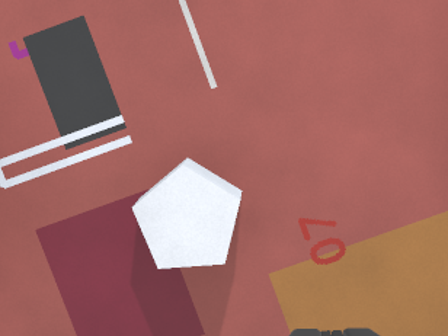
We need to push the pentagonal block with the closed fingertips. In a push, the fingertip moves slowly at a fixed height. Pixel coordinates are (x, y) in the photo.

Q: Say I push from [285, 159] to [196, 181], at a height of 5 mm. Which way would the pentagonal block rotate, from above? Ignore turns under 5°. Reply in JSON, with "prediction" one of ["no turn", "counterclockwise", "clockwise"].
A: {"prediction": "counterclockwise"}
